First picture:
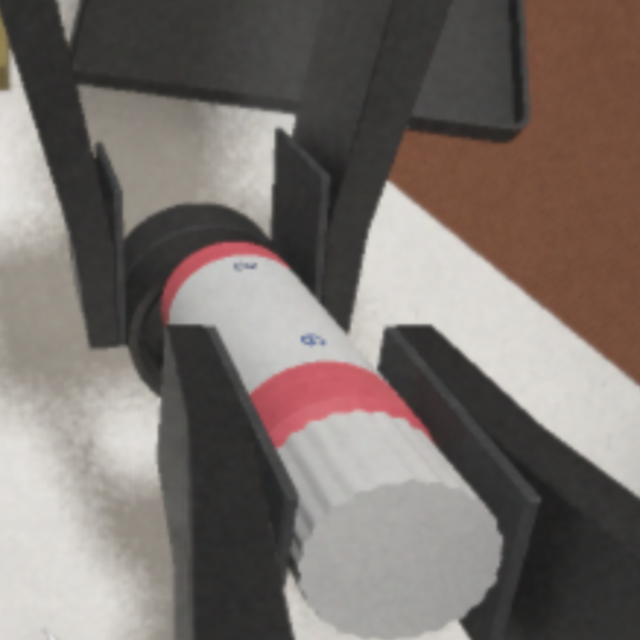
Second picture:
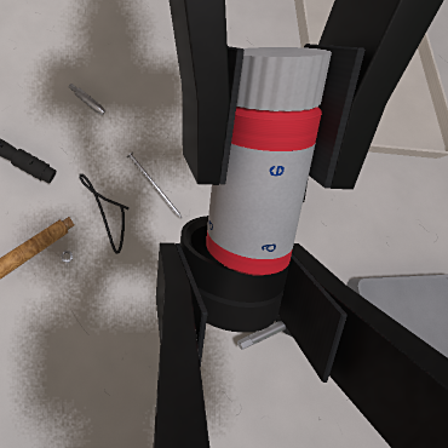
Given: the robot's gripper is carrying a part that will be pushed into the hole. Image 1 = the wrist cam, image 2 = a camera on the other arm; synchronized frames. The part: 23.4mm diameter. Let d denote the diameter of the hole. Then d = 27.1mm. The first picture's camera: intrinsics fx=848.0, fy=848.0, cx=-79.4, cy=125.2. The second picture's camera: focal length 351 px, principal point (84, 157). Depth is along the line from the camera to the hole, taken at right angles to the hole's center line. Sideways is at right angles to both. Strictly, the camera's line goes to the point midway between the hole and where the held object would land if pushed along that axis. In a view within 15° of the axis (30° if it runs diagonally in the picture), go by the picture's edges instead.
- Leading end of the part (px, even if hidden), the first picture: (224, 297)
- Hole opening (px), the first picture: (222, 337)
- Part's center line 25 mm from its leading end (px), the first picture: (278, 379)
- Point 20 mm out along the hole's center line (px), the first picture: (258, 408)
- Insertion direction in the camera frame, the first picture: [0.05, -0.34, 0.94]
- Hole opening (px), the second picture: (233, 240)
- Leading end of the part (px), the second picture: (245, 253)
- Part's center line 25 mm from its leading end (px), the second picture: (256, 180)
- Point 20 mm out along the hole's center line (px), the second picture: (241, 185)
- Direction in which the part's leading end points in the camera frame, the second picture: [0.04, 0.93, 0.38]
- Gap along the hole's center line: 1.3 mm
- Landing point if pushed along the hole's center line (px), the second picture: (244, 257)
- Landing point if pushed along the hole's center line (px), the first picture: (222, 293)

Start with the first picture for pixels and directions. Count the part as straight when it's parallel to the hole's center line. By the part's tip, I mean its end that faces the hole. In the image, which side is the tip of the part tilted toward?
Left

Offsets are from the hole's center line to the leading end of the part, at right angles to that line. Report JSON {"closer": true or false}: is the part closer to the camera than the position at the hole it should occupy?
{"closer": true}

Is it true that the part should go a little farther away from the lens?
Yes

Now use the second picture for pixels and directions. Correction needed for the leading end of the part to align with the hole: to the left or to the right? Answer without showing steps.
Left

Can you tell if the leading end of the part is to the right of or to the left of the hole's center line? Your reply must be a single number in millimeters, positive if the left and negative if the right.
-4.1
